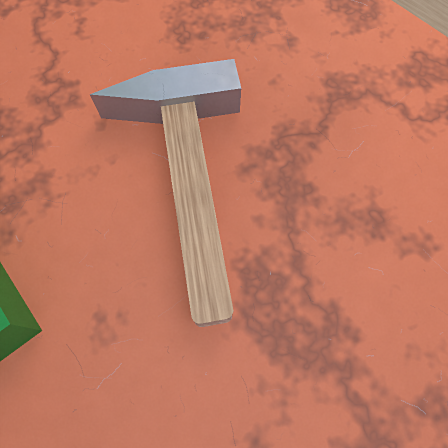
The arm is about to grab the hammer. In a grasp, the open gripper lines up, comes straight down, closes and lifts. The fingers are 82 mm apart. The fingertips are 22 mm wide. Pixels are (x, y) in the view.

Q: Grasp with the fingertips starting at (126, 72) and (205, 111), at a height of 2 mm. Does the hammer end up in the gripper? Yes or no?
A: No
